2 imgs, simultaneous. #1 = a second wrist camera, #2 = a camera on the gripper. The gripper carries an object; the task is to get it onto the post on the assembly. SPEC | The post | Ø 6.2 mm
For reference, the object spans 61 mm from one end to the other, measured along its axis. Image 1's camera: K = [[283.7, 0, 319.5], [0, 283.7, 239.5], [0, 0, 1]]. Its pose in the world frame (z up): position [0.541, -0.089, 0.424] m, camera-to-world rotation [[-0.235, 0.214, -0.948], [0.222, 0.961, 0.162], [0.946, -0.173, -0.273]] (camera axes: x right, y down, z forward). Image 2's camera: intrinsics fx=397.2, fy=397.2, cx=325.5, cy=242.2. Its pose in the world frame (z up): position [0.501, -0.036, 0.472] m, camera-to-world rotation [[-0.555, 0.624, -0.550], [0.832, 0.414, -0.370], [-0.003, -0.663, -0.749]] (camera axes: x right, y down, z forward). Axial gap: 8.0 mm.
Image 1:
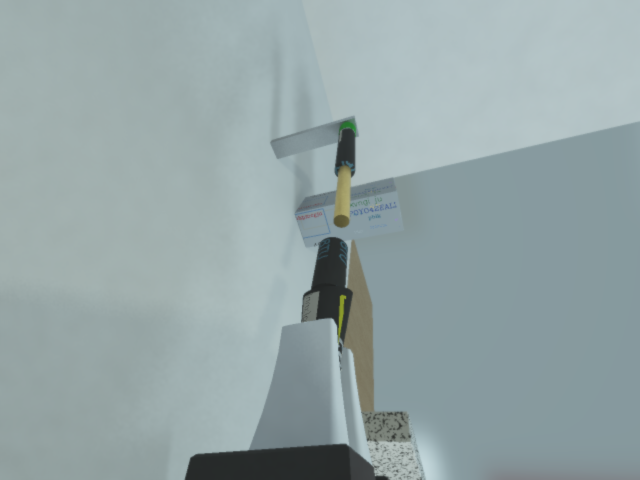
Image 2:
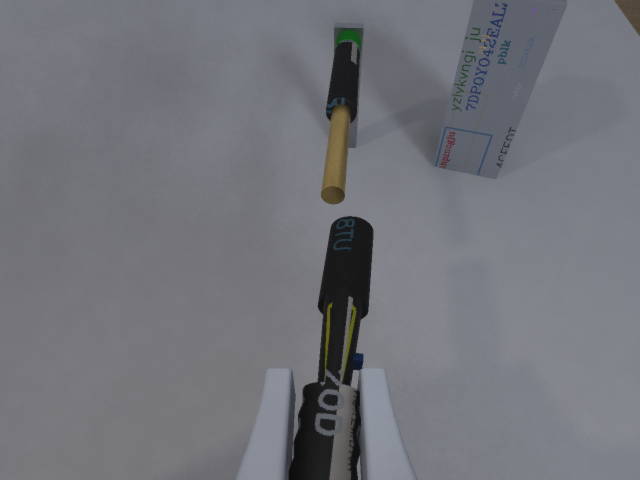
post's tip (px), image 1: (341, 221)
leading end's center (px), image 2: (351, 230)
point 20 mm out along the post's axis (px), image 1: (338, 258)
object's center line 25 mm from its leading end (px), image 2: (341, 317)
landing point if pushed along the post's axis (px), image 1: (334, 234)
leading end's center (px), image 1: (333, 247)
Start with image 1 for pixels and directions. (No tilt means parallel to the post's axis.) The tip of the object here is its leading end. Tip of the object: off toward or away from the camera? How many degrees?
Away, 3°
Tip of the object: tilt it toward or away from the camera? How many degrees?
Toward, 3°
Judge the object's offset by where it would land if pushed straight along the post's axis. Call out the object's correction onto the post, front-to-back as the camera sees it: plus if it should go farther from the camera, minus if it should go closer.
-6.5 mm
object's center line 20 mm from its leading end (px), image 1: (328, 288)
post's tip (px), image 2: (332, 195)
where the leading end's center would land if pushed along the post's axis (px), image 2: (353, 208)
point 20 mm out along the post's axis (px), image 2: (326, 255)
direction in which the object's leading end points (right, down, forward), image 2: [0.13, -0.75, 0.65]
